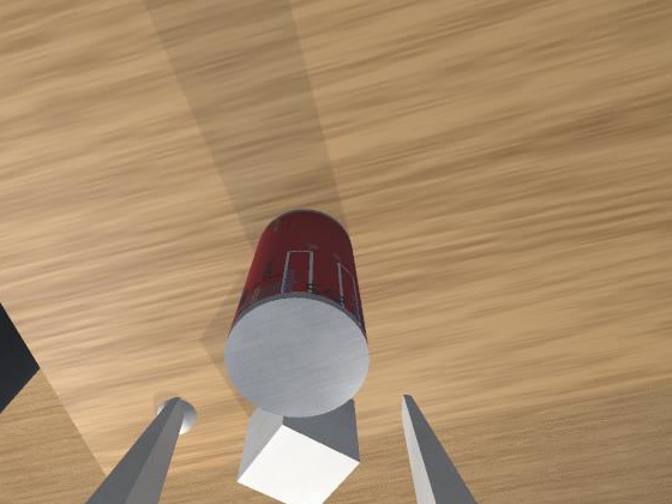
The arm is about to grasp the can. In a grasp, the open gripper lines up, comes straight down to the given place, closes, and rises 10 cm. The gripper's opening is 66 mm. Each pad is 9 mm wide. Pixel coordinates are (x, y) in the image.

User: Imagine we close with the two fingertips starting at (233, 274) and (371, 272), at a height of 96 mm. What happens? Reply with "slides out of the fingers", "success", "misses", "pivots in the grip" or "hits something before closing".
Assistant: slides out of the fingers
